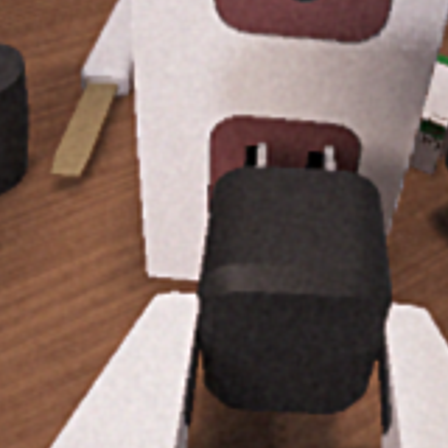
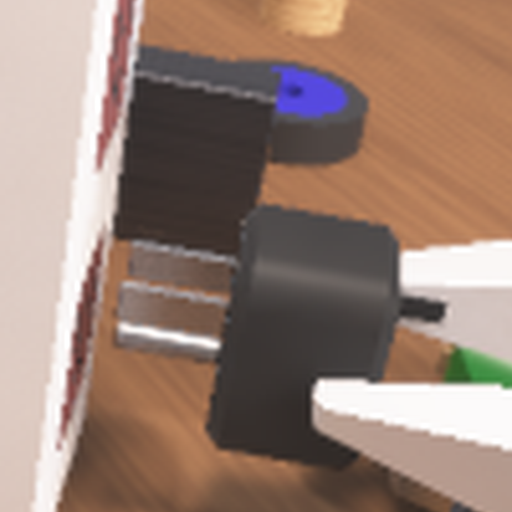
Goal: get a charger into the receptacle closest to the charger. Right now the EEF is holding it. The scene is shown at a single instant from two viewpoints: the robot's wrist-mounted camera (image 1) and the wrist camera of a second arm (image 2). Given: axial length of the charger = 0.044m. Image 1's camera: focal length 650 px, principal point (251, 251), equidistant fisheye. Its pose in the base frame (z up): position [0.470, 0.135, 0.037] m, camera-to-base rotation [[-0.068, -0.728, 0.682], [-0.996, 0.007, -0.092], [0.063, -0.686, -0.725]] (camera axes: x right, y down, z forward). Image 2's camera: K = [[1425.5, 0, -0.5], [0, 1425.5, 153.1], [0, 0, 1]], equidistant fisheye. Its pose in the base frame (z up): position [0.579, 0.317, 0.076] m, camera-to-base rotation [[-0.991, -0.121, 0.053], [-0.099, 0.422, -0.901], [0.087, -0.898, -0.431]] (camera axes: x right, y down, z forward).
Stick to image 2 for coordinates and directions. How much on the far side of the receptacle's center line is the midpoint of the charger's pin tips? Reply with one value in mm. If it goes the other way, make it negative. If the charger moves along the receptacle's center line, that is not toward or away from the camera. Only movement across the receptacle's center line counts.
-1.7
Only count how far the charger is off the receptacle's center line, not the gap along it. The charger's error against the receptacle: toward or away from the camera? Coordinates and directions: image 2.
Toward
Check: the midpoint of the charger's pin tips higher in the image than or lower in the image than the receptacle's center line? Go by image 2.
Higher
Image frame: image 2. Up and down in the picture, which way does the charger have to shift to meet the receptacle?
Down
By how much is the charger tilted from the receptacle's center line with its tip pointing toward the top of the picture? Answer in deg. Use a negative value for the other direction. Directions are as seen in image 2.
0
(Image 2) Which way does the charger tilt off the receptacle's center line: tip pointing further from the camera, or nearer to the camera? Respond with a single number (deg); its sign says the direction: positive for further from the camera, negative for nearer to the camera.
0
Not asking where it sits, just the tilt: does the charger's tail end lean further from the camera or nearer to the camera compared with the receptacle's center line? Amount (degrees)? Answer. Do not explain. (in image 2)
0°
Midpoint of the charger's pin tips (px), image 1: (293, 177)
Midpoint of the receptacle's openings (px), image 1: (281, 183)
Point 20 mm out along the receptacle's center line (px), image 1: (278, 251)
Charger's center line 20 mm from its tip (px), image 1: (292, 249)
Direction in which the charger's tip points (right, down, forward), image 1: [0.06, -0.72, 0.69]
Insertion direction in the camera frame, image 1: [0.06, -0.72, 0.69]
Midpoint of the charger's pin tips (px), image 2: (120, 304)
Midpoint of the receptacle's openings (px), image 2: (82, 336)
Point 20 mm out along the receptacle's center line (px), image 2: (200, 358)
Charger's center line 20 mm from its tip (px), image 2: (239, 326)
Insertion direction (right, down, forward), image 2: [-0.97, -0.17, 0.17]
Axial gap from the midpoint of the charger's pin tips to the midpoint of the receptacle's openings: 5.3 mm
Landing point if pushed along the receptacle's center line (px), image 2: (88, 298)
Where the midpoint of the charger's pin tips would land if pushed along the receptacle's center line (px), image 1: (293, 160)
